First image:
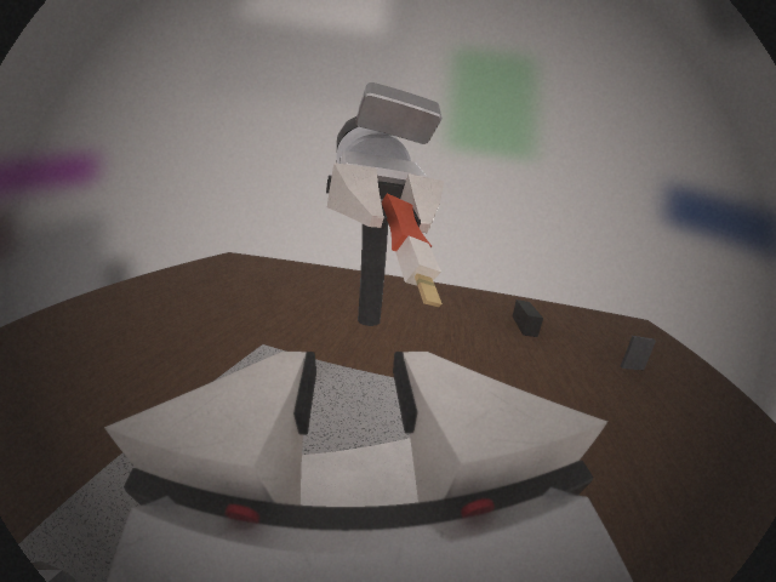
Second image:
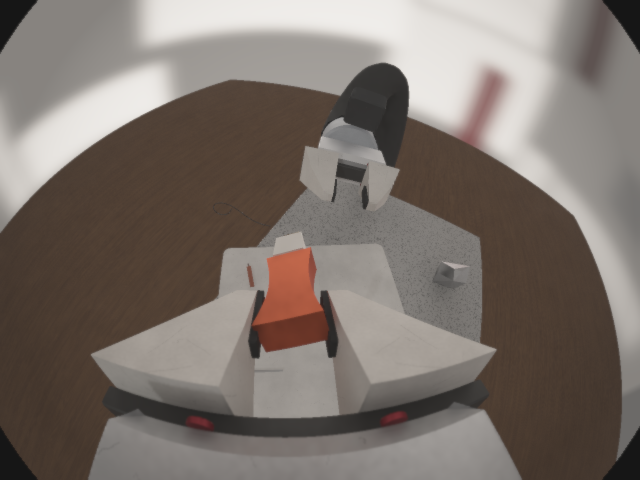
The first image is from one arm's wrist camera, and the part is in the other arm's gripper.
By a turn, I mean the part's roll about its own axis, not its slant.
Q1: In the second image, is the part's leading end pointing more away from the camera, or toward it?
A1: Away
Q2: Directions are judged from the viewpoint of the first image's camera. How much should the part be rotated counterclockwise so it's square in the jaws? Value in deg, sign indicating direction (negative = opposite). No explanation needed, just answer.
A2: 16
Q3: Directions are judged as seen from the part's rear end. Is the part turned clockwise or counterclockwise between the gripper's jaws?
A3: Counterclockwise
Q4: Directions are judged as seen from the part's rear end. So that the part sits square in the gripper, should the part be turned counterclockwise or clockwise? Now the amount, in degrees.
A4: Clockwise, 16°
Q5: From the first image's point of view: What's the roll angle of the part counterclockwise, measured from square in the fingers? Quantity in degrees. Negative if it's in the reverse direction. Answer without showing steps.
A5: -16
